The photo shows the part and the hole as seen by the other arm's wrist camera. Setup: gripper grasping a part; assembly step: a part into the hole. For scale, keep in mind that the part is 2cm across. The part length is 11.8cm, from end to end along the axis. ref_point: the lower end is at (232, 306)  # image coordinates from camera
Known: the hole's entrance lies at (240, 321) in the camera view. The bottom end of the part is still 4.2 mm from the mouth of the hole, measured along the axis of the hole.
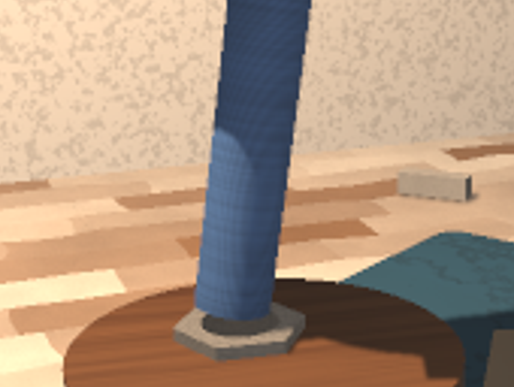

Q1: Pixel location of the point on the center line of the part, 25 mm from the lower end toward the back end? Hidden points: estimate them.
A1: (243, 214)
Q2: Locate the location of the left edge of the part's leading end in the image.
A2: (194, 302)
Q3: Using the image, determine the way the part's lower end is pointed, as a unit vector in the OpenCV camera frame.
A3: [-0.14, 0.94, 0.30]
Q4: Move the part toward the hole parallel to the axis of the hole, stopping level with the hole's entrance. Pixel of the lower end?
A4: (232, 321)
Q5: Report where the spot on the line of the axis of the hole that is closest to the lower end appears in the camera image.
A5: (239, 306)
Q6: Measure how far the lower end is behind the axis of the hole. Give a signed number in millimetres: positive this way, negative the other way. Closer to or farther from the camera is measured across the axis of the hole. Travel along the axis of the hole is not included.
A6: 0.3
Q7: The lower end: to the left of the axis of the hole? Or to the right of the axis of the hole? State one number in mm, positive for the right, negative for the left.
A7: -1.9
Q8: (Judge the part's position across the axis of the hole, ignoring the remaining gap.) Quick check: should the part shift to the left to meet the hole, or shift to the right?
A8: It should shift to the right.
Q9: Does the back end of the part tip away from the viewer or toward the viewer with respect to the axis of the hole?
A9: Away
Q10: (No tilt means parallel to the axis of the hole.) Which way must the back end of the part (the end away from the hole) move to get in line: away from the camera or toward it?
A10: Toward it
